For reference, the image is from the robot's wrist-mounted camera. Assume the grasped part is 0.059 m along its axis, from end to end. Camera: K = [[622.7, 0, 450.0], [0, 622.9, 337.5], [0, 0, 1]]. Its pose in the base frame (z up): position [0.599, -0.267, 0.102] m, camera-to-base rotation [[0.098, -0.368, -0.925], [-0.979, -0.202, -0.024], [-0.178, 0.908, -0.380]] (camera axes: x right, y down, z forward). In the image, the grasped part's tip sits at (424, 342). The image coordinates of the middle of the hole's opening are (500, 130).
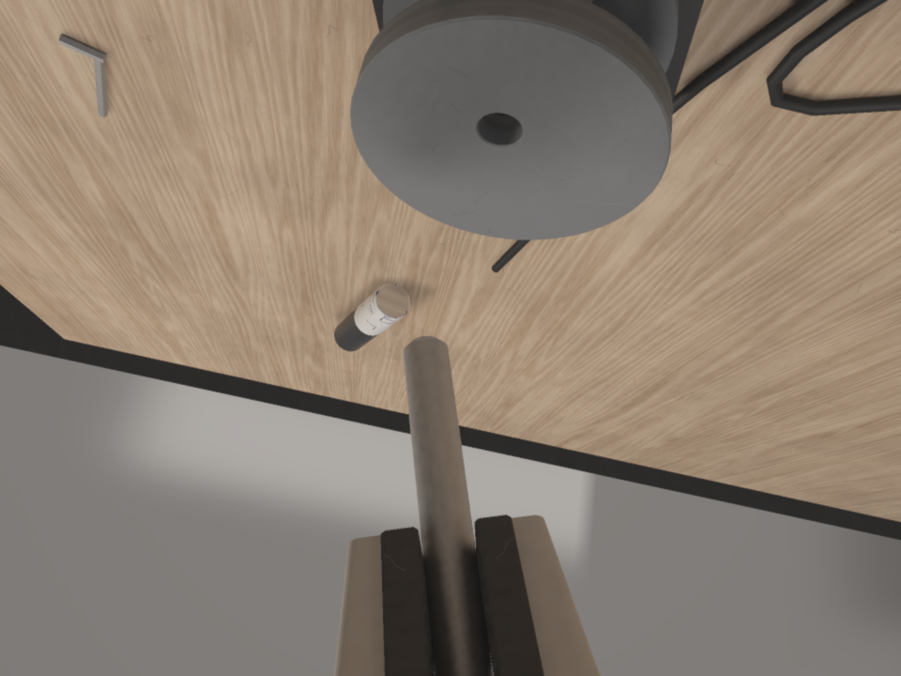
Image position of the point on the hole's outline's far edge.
(496, 145)
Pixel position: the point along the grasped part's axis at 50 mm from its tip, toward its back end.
(460, 648)
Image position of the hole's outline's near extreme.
(503, 114)
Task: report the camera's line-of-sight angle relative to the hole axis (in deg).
49 degrees
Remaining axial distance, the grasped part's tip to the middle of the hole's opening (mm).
38.7 mm
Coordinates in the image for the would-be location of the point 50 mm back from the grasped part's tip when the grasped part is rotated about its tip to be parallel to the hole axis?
(360, 645)
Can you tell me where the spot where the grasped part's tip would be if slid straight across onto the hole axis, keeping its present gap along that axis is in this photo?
(464, 318)
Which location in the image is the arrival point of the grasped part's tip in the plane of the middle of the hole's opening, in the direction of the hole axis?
(461, 170)
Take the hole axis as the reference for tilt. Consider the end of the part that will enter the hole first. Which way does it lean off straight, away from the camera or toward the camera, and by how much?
Away from the camera, 7°
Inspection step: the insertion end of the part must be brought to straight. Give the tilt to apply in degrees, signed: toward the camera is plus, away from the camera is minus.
7°
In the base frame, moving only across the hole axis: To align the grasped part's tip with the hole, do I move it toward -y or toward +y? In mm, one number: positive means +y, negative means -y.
-5.7
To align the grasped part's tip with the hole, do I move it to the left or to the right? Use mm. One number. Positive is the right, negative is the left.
5.8
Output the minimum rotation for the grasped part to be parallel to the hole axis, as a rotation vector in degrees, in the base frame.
[-17, -7, 0]
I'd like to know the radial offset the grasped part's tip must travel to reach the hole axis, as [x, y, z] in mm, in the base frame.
[14.0, -5.7, 0.0]
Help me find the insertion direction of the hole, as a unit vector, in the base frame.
[0.00, 0.00, -1.00]
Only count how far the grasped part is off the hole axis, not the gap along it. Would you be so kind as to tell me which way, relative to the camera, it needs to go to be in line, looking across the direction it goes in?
Toward the camera
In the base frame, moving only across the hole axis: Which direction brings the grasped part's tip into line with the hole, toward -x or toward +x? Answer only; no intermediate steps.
+x
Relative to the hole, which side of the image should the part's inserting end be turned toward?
Right
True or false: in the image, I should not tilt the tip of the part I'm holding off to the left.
True
